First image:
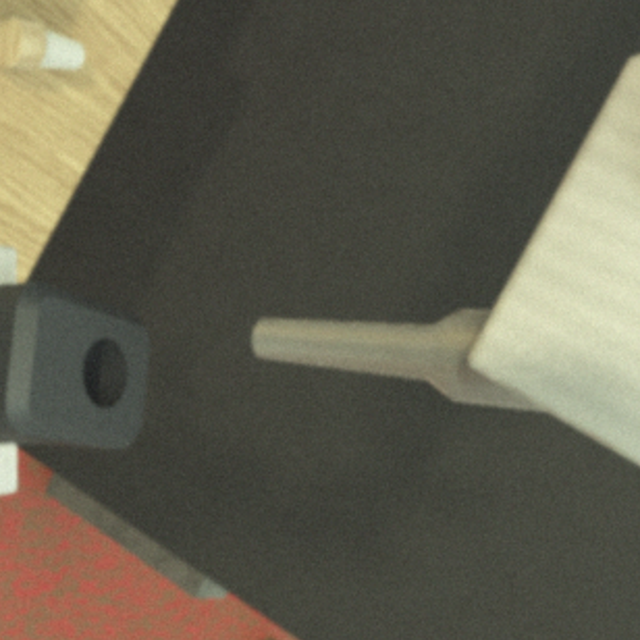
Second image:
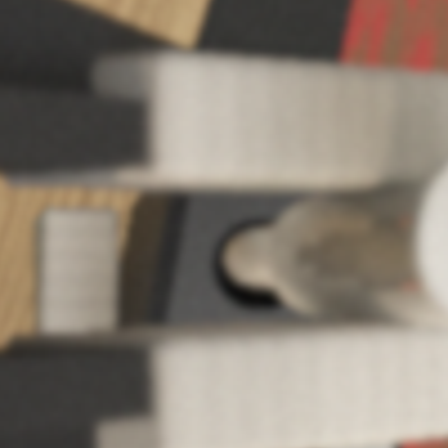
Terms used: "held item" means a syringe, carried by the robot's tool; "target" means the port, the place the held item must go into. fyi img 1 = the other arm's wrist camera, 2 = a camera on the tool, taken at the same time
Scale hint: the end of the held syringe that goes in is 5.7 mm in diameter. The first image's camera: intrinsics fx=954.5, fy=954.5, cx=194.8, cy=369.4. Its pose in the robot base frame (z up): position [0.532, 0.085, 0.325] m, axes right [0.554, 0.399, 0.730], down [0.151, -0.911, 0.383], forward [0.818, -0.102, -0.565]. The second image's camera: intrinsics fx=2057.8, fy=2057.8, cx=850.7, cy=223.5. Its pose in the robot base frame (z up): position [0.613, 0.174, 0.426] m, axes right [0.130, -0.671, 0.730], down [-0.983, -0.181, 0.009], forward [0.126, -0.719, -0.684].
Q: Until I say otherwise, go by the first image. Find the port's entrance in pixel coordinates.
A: x=105, y=373
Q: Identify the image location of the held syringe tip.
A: x=263, y=338
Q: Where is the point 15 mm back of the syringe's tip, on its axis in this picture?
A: x=381, y=348
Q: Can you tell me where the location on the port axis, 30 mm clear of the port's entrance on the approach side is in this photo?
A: x=312, y=374
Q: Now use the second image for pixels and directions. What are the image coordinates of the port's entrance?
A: x=260, y=265
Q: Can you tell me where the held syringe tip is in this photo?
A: x=253, y=257
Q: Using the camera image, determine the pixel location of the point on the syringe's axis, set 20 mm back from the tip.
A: x=315, y=256
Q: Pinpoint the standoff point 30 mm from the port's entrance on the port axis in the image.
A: x=314, y=249
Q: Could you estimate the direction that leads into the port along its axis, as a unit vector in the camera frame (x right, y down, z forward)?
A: [-0.41, 0.06, 0.91]
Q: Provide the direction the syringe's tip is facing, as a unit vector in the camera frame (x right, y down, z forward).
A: [-0.49, 0.02, 0.87]
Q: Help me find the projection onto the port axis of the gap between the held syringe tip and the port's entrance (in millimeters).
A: 23.9
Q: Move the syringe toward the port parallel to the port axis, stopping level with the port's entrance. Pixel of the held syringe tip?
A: x=216, y=268
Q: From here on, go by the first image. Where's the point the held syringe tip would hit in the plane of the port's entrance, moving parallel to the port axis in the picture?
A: x=103, y=341
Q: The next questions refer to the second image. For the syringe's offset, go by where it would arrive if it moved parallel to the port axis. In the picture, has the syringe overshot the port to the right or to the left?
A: It has overshot to the left.
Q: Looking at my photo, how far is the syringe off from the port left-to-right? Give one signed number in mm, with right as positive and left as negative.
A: -4.1 mm
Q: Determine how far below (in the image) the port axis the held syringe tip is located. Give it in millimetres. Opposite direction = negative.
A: 0.4
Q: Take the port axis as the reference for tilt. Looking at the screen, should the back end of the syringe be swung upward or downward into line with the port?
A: upward
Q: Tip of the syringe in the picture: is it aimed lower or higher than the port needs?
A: higher
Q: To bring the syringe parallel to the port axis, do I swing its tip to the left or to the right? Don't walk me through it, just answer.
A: right
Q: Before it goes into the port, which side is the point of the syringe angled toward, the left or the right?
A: It's angled toward the left.
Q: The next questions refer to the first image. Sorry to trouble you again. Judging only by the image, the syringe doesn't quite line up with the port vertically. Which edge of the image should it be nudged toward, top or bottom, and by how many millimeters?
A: Bottom, 4.2 mm
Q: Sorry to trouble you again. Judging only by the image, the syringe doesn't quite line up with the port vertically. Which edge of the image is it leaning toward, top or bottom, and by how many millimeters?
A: Top, 4.2 mm
